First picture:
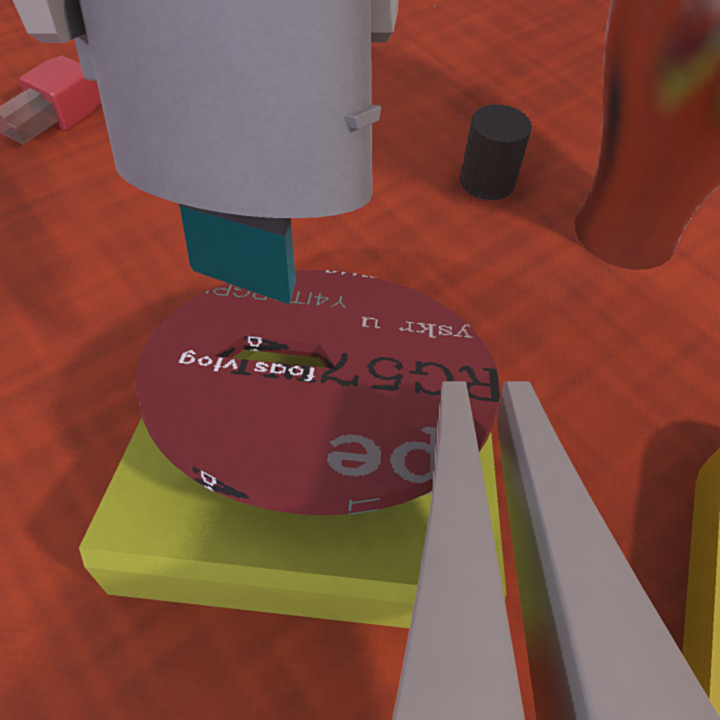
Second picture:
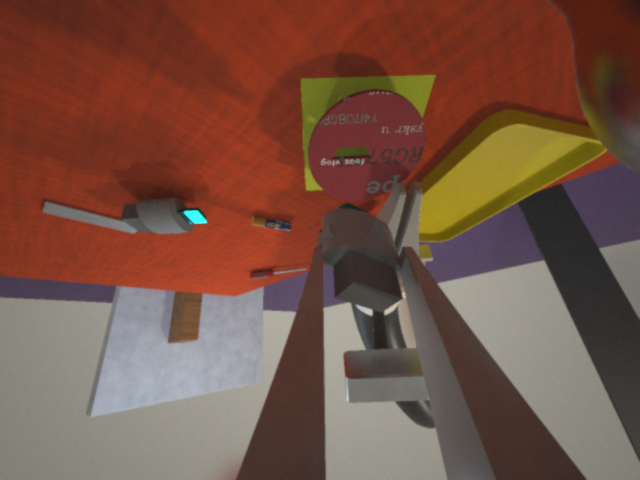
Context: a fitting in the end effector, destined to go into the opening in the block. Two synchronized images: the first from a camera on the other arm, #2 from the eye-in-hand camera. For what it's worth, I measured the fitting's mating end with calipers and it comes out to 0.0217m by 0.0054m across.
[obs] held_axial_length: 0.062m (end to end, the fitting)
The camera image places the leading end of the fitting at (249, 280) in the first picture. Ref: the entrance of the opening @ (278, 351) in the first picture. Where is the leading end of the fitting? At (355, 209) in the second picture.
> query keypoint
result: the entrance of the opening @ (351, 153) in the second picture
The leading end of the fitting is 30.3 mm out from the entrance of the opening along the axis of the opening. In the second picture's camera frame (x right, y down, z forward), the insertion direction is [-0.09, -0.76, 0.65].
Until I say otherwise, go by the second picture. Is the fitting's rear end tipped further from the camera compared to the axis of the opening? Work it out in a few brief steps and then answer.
If it were straight, the fitting would be seen about 45° from end-on
It's seen about 40° from end-on
Its rear end leans 45 - 40 = 5° nearer to the camera, so its tip points further from the camera
So: no

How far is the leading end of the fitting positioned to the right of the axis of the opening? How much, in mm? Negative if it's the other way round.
-8.0

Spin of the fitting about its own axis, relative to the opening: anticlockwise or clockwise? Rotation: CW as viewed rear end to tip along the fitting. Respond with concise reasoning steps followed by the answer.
Across its tip, its midline runs from (341, 203) to (368, 215)
Matched to the opening, that would run from (339, 209) to (371, 209)
So it's rolled about 30° clockwise
So: clockwise

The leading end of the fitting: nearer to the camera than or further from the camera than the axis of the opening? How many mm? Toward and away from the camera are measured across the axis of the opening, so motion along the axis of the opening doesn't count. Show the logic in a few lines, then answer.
The second picture: tip at (355, 209), opening at (351, 153)
The first picture: tip at (249, 280), opening at (278, 351)
Let g be the gap along the axis, d the offset away from the second picture's camera, and s the offset to the right in the second picture
s ≈ -8.0 mm
In the second picture it looks 32.3 mm out along the axis: 0.54 g + 0.84 d + 0.04 s = 32.3
In the first picture it looks 11.5 mm out along the axis: 0.79 g - 0.6 d + 0.1 s = 11.5
Solving: g = 30.3 mm, d = 19.4 mm
So: further, 19.4 mm
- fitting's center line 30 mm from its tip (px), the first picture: (226, 90)
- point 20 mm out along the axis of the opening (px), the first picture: (278, 270)
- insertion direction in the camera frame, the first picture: [-0.07, 0.78, 0.62]
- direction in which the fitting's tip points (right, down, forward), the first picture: [0.02, 0.82, 0.57]
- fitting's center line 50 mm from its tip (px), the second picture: (365, 276)
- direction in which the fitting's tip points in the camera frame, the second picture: [0.00, -0.72, 0.69]
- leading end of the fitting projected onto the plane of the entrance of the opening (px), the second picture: (347, 180)
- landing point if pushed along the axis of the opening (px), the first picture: (253, 416)

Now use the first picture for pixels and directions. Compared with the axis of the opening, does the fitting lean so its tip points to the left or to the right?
right

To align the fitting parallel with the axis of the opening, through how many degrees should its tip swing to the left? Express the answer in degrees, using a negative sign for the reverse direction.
5
